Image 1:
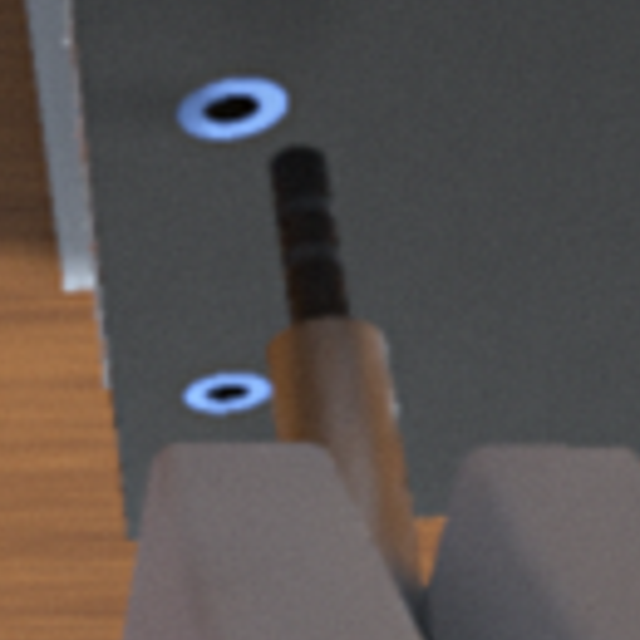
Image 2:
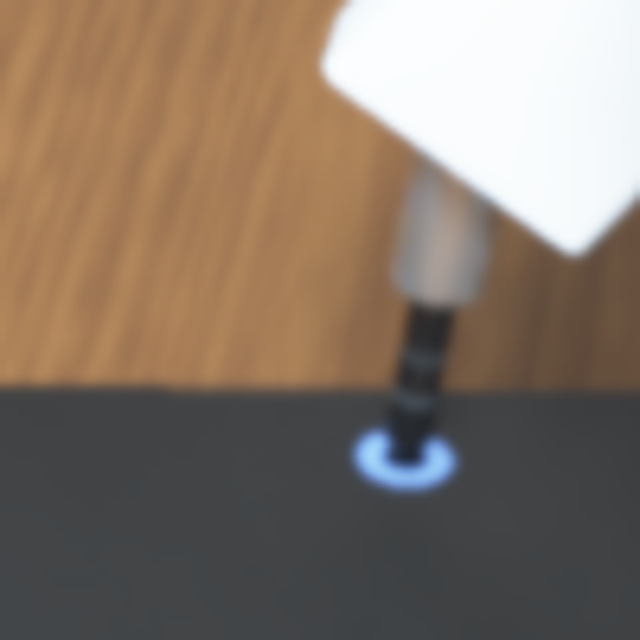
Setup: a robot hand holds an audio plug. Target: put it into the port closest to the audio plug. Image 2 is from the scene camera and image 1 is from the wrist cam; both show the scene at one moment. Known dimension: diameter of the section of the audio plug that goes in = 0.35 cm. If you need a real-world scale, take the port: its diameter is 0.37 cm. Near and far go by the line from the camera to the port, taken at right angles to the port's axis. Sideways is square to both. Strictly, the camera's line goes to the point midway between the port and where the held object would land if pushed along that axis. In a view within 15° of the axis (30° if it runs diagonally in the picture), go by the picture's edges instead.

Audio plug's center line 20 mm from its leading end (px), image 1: (337, 435)
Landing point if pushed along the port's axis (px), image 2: (401, 485)
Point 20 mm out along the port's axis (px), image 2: (430, 228)
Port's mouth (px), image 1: (231, 108)
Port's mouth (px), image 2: (404, 458)

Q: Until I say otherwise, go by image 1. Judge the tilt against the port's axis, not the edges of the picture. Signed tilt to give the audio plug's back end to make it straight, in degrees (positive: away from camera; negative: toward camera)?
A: +4.2°

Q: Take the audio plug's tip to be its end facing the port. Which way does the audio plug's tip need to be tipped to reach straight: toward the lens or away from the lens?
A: Toward the lens, by 4.2°.
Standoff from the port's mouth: 3.7 mm
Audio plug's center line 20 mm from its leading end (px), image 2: (450, 208)
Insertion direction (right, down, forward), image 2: [-0.04, 0.82, 0.58]
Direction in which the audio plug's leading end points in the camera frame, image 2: [-0.11, 0.83, 0.55]
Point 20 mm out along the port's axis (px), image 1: (274, 390)
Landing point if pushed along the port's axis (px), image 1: (287, 106)
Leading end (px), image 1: (295, 155)
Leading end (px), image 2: (406, 443)

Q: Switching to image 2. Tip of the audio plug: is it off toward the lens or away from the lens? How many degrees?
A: Toward the lens, 2.0°

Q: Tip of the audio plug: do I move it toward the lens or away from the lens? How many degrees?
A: Away from the lens, 2.0°
